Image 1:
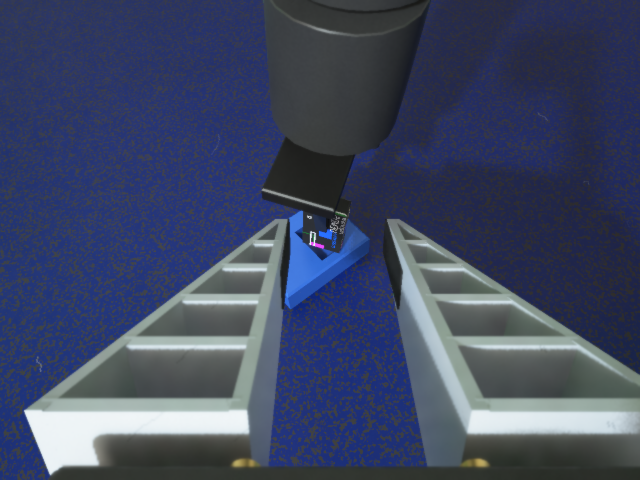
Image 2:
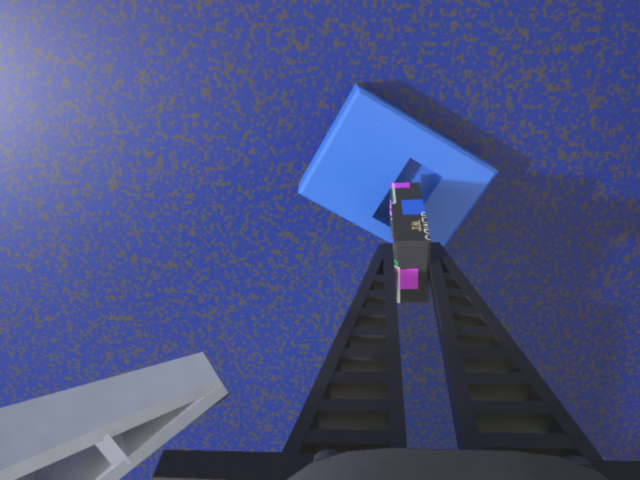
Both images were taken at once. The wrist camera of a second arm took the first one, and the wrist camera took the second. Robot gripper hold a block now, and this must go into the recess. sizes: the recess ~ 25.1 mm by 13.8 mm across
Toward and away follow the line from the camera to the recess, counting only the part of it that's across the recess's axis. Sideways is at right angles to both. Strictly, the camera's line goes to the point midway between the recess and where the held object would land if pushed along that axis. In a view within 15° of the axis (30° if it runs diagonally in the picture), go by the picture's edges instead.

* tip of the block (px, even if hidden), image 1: (323, 241)
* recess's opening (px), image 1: (317, 239)
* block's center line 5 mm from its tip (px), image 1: (323, 236)
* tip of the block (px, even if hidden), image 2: (404, 209)
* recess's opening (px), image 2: (406, 197)
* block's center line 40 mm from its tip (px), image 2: (411, 272)
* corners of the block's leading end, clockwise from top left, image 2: (392, 184), (416, 183), (415, 232), (392, 233)
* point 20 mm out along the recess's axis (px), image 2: (416, 216)
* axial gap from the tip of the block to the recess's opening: 2 mm
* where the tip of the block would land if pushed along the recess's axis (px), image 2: (403, 207)
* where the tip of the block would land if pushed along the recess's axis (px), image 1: (323, 242)

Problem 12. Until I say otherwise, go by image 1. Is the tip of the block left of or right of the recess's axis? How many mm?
right, 3 mm

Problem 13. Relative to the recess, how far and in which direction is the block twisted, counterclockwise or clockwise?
It's twisted 34° counterclockwise.

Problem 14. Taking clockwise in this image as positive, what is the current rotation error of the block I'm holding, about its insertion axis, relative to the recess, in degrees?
-34°

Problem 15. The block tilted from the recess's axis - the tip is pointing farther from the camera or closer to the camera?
farther

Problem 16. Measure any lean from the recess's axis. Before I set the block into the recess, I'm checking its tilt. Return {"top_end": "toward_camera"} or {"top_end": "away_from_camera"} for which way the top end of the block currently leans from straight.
{"top_end": "toward_camera"}

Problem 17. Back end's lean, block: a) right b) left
a

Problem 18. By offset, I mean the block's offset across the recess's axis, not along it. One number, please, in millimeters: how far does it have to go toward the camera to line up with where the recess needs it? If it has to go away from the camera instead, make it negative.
-3 mm

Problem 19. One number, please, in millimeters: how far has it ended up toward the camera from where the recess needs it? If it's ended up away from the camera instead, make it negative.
+3 mm

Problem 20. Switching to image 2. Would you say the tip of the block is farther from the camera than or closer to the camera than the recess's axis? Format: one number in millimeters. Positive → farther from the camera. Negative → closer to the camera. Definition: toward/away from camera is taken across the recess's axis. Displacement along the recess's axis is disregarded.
3

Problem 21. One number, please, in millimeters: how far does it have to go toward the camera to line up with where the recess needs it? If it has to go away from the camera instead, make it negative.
+3 mm

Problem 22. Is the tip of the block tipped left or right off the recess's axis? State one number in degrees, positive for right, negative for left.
8

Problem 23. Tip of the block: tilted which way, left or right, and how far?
8° to the right
